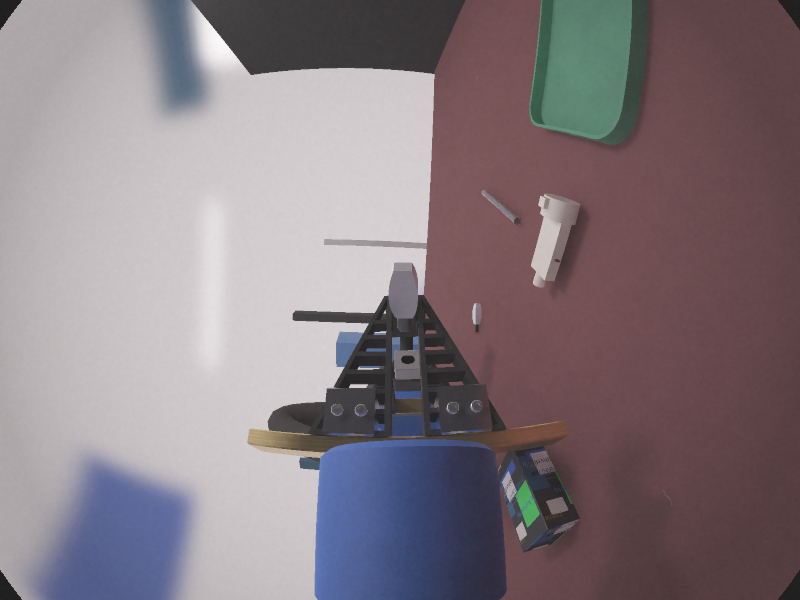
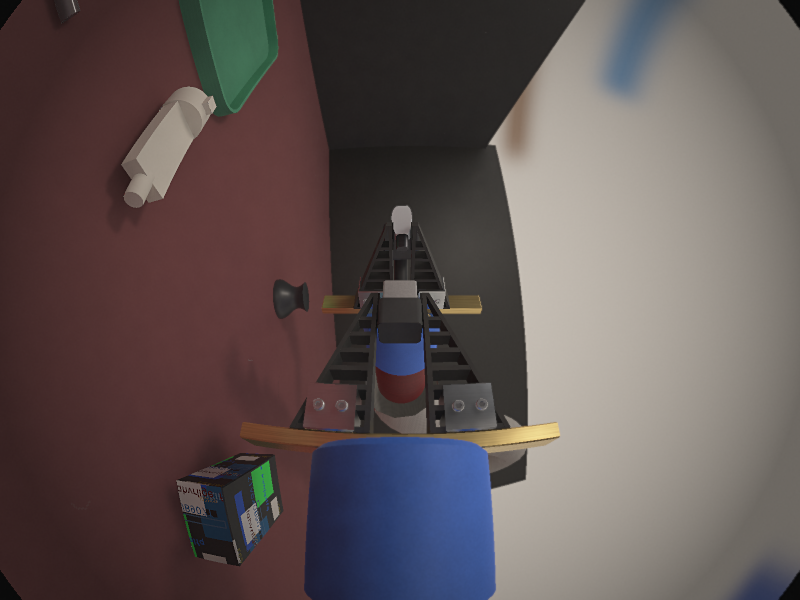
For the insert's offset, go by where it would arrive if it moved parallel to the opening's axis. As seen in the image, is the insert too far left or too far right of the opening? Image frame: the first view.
Too far left
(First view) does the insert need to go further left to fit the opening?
no
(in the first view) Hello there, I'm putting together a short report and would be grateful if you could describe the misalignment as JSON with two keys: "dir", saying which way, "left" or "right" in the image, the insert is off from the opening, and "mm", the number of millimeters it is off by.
{"dir": "left", "mm": 1}
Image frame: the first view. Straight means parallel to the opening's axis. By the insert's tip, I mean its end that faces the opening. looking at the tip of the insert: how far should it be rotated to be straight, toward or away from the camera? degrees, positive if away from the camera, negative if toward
+2.4°
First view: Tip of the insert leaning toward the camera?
Yes
